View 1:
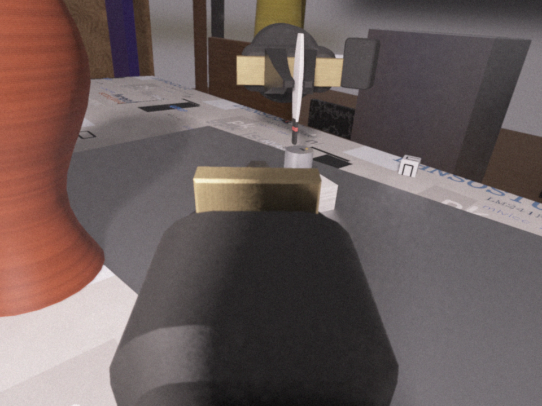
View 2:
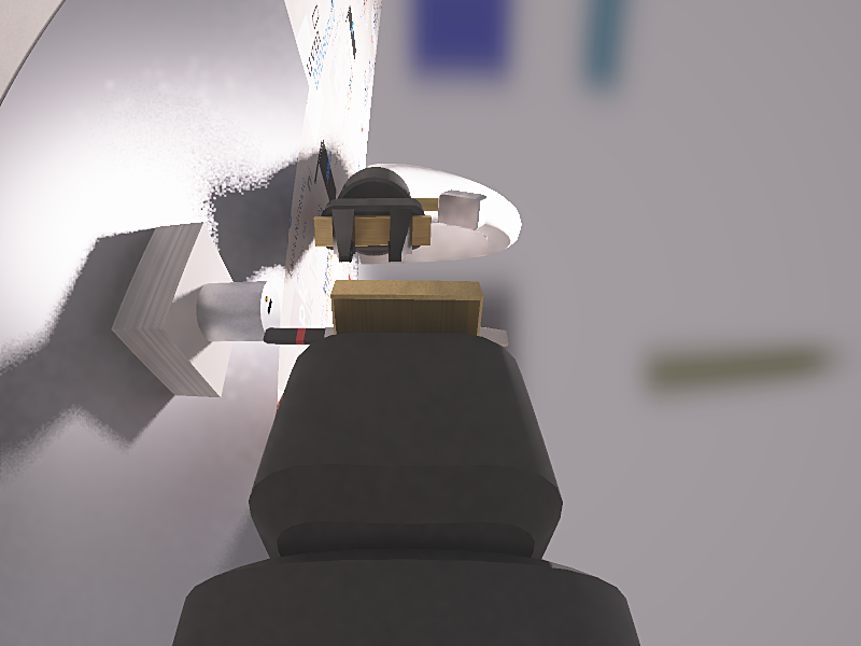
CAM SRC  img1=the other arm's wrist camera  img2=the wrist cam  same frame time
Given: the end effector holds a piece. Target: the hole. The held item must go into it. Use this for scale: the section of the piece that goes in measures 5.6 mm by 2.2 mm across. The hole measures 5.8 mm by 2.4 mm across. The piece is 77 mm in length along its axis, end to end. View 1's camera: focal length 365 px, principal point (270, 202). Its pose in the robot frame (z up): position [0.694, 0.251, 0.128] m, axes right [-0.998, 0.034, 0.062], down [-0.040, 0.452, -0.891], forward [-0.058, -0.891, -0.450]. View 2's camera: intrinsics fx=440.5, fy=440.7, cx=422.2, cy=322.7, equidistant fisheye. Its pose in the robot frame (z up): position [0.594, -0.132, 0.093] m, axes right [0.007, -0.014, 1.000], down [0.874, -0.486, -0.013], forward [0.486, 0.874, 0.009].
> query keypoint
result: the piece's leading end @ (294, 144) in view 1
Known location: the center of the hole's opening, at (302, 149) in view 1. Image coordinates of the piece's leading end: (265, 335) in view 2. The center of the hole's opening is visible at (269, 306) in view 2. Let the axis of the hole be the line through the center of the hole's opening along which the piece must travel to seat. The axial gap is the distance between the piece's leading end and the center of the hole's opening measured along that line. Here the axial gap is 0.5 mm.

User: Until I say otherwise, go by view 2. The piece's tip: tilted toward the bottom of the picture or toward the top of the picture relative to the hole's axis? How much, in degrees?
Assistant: 1° up
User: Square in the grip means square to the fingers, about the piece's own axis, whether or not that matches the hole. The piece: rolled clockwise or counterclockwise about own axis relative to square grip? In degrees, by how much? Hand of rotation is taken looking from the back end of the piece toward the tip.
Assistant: Hard to tell from this view: somewhere between 7° counterclockwise and 36° counterclockwise. I'd look again from closer, or from another side.
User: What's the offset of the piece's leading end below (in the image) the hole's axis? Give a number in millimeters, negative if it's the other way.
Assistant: 9
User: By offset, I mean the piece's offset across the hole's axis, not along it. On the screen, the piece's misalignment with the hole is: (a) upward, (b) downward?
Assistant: (b) downward
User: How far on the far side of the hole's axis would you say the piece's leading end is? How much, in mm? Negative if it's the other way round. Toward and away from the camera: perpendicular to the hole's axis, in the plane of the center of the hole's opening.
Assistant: -6
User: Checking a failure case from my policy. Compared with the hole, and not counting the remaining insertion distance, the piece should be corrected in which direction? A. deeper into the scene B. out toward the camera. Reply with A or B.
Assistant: A
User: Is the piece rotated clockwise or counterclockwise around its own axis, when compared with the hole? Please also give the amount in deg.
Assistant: Unclear from this view: probably between 19° clockwise and 10° counterclockwise. I'd look again from closer, or from another side.
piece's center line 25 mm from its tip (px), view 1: (296, 111)
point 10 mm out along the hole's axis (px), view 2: (298, 305)
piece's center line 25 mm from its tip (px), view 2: (341, 336)
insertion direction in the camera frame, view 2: [-1.00, 0.01, -0.01]
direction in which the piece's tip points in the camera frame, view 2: [-1.00, -0.01, -0.04]
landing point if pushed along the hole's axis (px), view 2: (263, 335)
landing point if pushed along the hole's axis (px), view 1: (293, 144)
